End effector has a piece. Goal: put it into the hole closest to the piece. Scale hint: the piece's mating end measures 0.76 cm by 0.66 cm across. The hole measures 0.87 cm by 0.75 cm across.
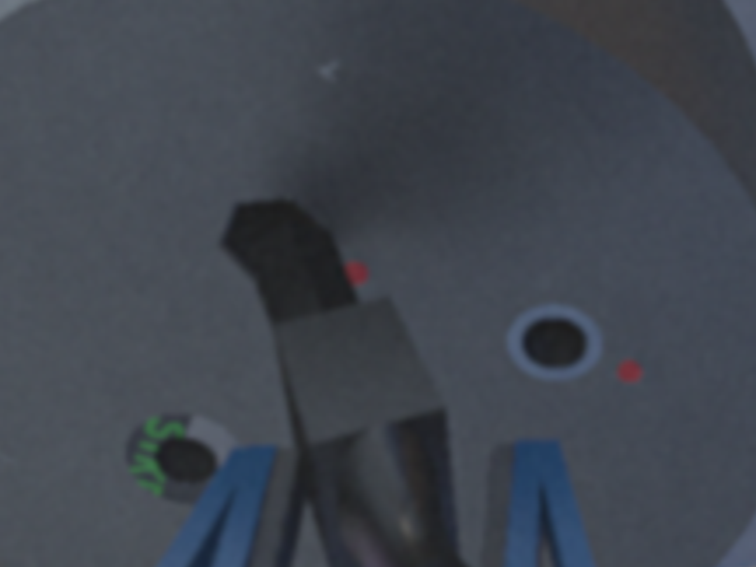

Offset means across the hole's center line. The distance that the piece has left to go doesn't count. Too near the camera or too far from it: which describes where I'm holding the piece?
Too near the camera.
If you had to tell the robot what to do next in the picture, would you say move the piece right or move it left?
I'd say move it left.
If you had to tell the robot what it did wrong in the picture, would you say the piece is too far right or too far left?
I'd say it's too far right.
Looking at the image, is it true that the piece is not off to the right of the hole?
No
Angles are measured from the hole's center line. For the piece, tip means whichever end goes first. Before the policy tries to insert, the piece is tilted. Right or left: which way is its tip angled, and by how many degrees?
Left, 23 degrees
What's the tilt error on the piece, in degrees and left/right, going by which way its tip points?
23° left
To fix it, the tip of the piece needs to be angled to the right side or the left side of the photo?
It needs to be angled to the right side.
